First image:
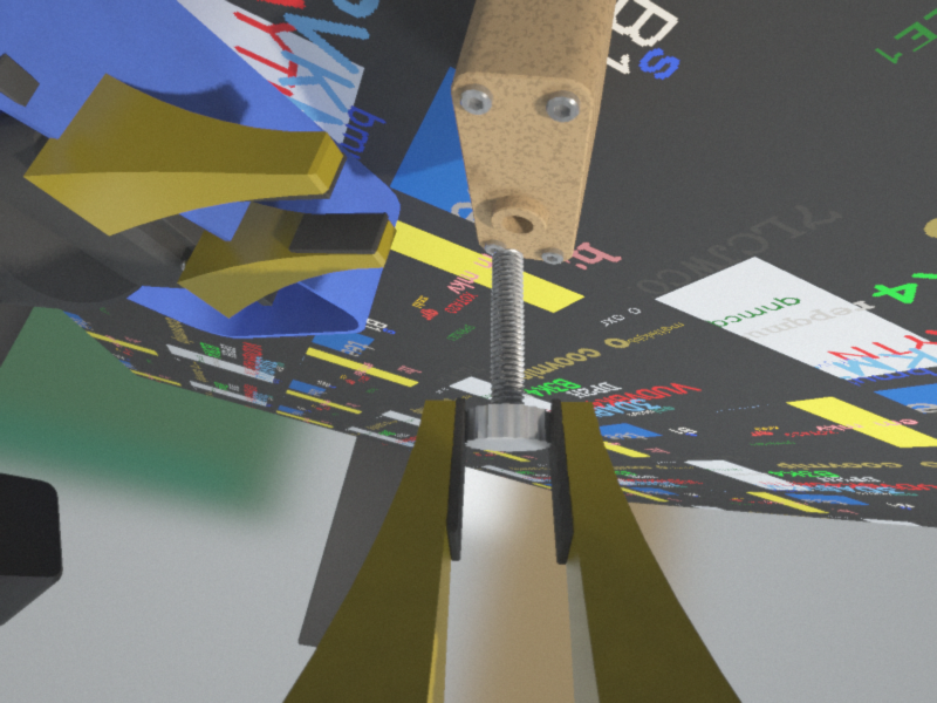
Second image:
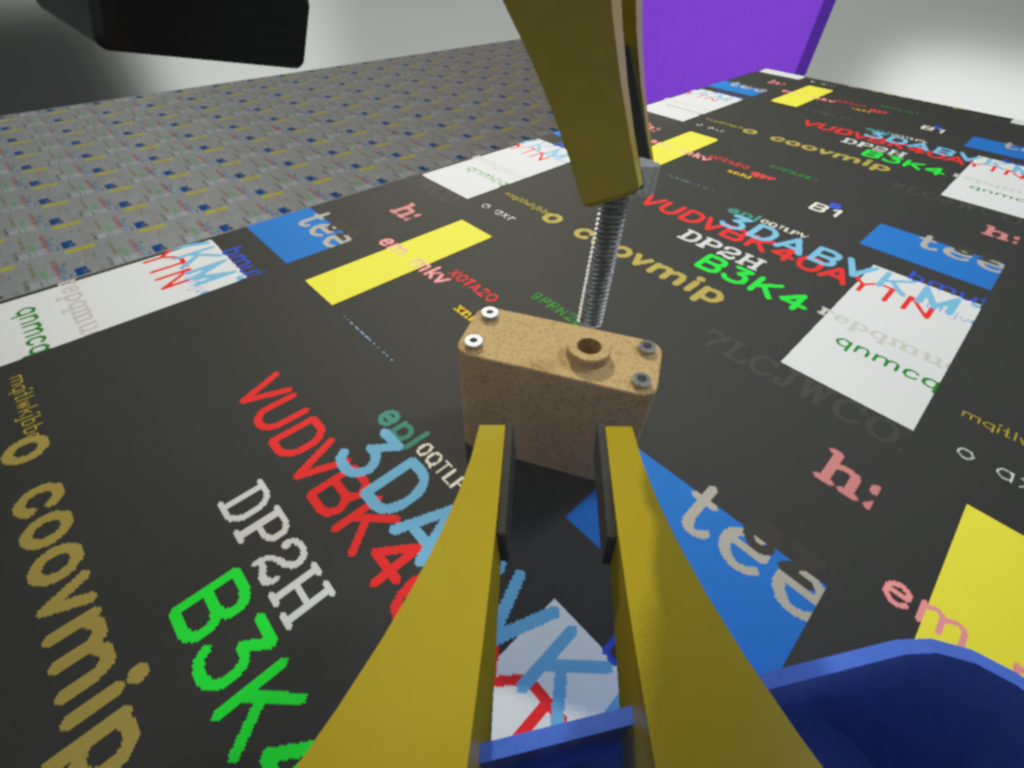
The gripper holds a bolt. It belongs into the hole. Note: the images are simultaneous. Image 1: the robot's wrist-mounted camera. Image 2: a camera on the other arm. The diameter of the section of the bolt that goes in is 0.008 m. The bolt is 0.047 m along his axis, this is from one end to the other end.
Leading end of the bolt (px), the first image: [507, 255]
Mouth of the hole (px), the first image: [517, 225]
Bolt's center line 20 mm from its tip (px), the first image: [507, 330]
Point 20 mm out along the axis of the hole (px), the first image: [501, 295]
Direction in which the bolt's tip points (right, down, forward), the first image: [0.03, -0.95, 0.32]
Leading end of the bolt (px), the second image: [589, 322]
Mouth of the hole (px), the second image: [589, 346]
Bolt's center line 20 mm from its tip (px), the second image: [602, 261]
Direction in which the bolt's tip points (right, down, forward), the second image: [-0.09, 0.82, 0.57]
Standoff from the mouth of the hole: 0.010 m
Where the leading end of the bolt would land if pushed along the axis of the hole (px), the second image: [585, 346]
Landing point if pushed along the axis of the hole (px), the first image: [514, 222]

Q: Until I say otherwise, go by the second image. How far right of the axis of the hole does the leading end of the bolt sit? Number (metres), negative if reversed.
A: -0.001

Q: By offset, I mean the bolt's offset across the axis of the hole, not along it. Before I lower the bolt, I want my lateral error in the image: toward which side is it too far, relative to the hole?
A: The left.

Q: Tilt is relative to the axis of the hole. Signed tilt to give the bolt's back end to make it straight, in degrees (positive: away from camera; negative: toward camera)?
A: -11°

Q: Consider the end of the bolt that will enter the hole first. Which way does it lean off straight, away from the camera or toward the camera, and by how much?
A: Toward the camera, 11°

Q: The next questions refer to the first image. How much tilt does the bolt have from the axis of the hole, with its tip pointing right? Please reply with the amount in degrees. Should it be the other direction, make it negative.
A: -11

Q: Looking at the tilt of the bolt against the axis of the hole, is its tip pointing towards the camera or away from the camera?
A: Away

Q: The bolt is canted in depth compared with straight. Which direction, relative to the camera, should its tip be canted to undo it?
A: Toward the camera
